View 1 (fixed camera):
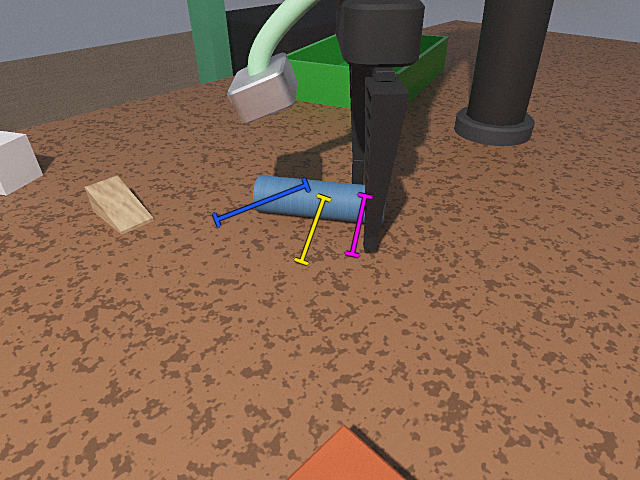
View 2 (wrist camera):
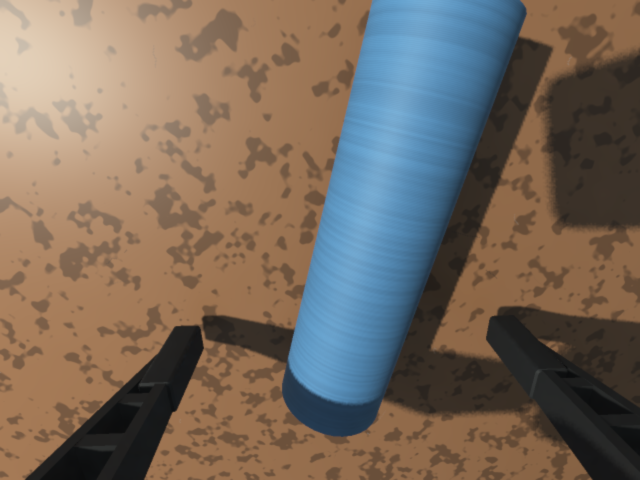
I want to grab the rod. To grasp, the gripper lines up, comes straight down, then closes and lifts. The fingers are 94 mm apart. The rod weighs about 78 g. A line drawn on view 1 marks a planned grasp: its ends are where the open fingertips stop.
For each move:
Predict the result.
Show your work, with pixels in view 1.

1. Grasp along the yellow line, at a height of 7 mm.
Open fingertips: (301, 261) and (323, 197)
Way in: clear.
The fingers overlap it by 25 mm from their tips.
Width at the pads: 31 mm
Once gripped, the pads press on it head-on.
Weight: about 78 g
Center of mass: (320, 199), 1 mm horizontally from the middle of where it's gripped
The pads can hold that.
Answer: It's held firmly, and lifts cleanly.
